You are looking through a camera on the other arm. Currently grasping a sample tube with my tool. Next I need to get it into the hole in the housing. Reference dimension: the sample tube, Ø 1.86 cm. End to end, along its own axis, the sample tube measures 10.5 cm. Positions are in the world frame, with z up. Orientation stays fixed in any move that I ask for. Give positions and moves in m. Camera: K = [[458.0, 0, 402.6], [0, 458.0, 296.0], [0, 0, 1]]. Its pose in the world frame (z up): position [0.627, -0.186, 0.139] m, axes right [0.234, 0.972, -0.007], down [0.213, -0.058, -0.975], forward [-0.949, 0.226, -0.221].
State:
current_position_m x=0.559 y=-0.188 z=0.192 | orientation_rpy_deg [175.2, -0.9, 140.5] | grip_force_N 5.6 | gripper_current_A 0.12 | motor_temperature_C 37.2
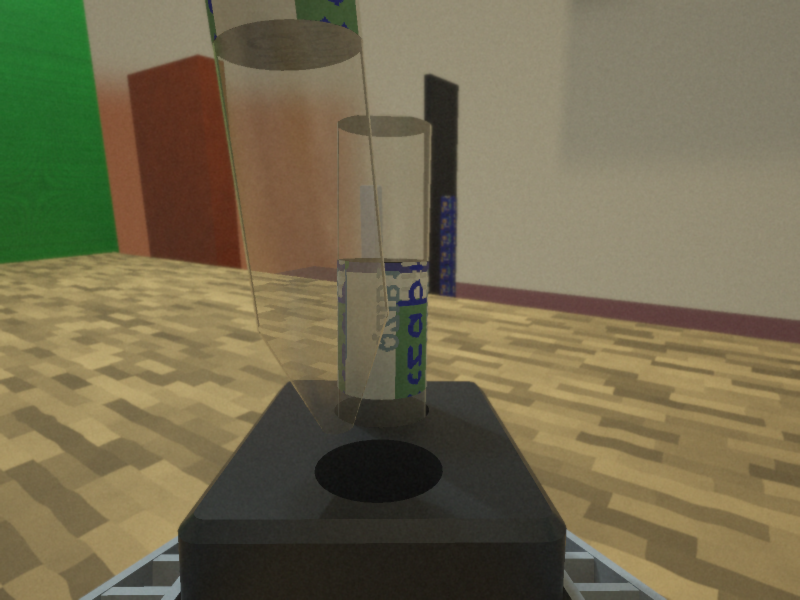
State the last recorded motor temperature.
37.2 C

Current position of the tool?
x=0.559 y=-0.188 z=0.192

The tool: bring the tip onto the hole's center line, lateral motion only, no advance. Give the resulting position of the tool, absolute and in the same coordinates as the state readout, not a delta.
x=0.558 y=-0.181 z=0.192
